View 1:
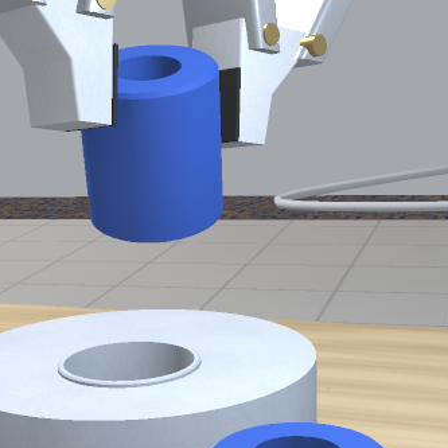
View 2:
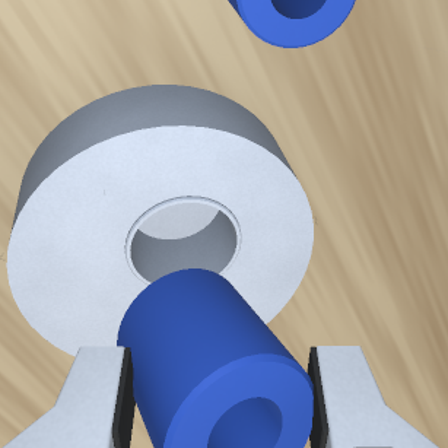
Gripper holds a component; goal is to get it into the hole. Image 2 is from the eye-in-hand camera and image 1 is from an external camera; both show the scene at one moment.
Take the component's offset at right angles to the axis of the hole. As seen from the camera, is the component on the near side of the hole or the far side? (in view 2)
near
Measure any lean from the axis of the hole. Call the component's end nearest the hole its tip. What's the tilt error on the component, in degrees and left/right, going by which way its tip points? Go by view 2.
14° left
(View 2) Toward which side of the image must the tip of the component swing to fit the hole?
Right
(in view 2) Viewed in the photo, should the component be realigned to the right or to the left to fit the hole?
Right
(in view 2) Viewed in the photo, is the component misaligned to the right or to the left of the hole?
Left
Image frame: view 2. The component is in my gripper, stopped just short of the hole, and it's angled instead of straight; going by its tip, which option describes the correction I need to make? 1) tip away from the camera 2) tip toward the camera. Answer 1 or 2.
2
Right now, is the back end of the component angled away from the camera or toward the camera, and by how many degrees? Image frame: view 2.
Toward the camera, 11 degrees
